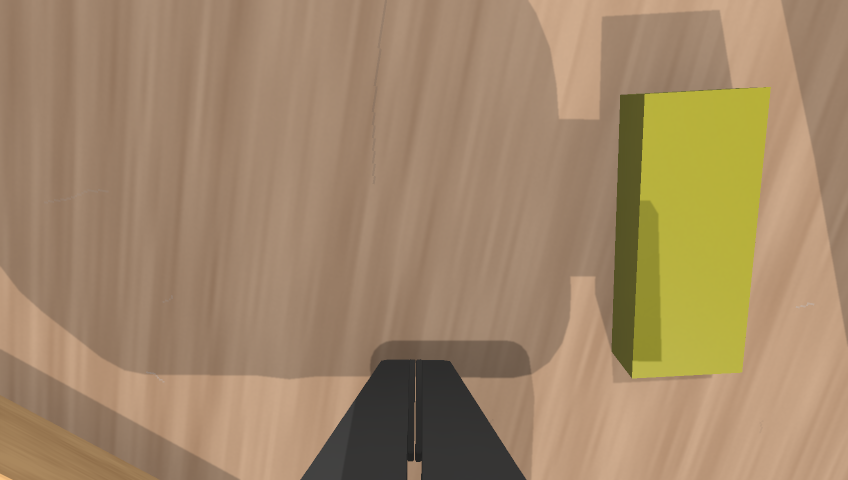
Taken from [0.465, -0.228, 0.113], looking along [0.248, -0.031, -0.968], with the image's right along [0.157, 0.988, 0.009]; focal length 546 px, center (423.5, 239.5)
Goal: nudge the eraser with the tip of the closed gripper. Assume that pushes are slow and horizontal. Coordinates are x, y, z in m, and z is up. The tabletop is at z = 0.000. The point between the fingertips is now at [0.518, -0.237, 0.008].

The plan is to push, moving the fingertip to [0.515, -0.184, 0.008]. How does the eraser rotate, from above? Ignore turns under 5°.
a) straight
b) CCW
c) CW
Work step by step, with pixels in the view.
The push goes from [415, 364] to [668, 312].
In the view, it goes mostly right.
The center of mass is at [681, 234]. Projected to the push's height, it's at [686, 237].
The push's line passes below the center of mass.
Pushing right, below the center of mass, turns it counterclockwise.
Answer: b
